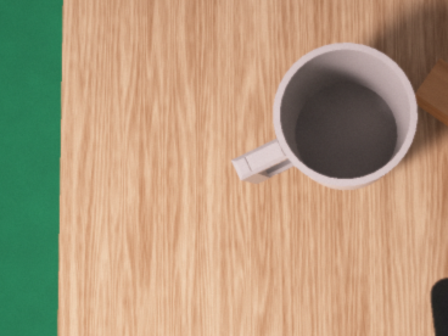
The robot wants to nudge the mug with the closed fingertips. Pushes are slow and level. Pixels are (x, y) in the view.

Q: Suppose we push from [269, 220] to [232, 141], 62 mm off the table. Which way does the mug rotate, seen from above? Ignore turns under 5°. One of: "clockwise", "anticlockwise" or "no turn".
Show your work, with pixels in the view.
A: In the view, it goes mostly up.
The center of mass is at [336, 131]. Projected to the push's height, it's at [335, 127].
The push's line passes left of the center of mass.
Pushing up, left of the center of mass, turns it clockwise.
Answer: clockwise
